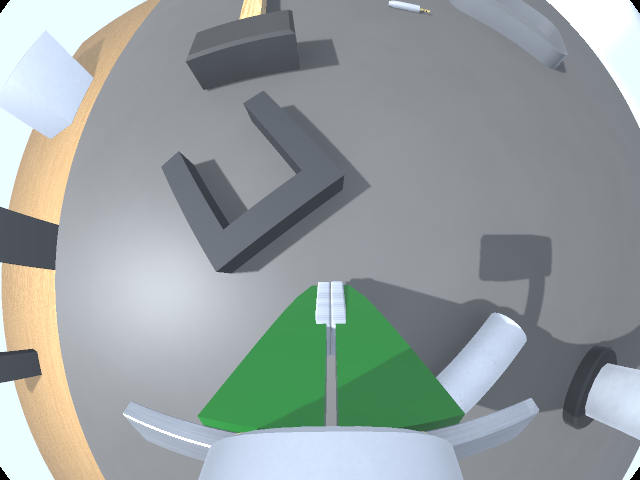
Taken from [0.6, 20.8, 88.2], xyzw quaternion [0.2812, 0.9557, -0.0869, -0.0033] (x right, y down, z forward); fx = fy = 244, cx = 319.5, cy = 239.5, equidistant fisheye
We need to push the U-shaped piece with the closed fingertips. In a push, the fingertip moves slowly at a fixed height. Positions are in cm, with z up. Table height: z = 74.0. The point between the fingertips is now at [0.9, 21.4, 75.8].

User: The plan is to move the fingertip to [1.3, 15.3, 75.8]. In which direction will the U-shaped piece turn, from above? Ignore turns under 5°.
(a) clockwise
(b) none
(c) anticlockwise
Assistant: b

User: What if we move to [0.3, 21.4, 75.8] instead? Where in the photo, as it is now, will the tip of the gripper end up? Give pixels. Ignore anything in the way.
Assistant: [340, 288]

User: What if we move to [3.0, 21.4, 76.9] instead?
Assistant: [293, 319]
